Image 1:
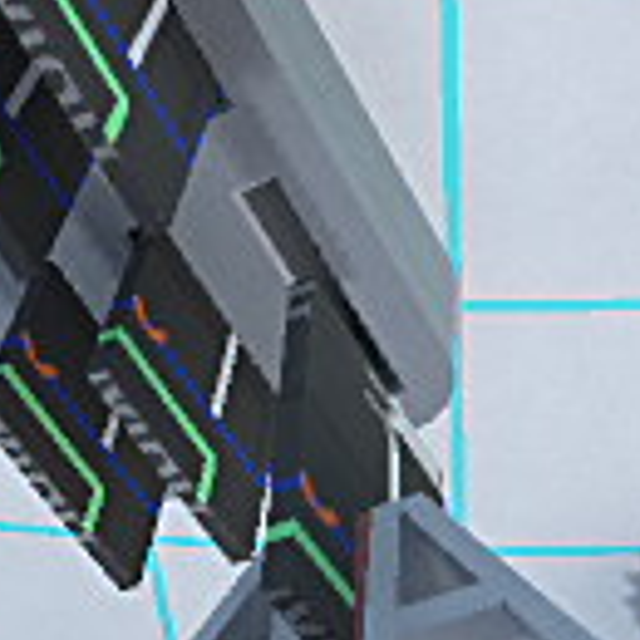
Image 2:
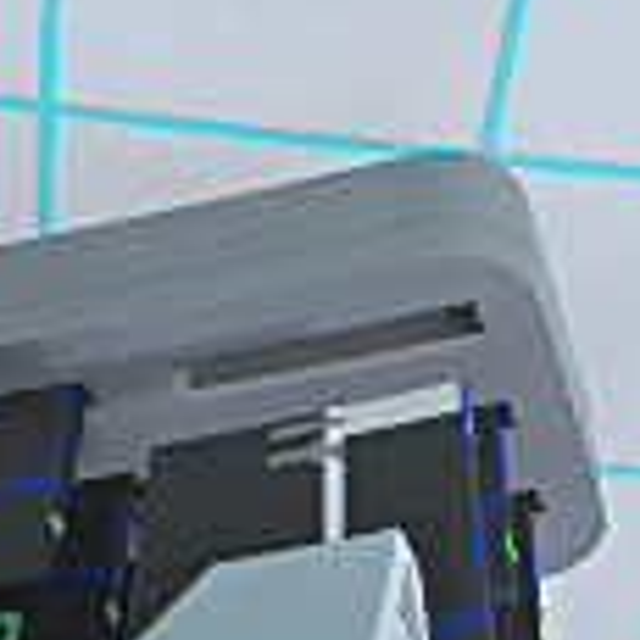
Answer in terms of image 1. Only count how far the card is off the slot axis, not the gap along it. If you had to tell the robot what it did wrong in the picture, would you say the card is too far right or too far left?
I'd say it's too far right.
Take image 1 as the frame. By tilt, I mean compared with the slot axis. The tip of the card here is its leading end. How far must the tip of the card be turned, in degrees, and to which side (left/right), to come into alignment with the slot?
4 degrees, right
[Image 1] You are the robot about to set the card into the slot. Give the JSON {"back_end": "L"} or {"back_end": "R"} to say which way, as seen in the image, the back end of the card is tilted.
{"back_end": "R"}
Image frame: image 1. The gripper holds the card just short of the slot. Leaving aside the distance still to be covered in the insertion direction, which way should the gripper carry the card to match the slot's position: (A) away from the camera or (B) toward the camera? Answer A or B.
A
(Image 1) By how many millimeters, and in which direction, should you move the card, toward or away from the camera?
2 mm away from the camera
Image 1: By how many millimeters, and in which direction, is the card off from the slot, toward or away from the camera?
2 mm toward the camera
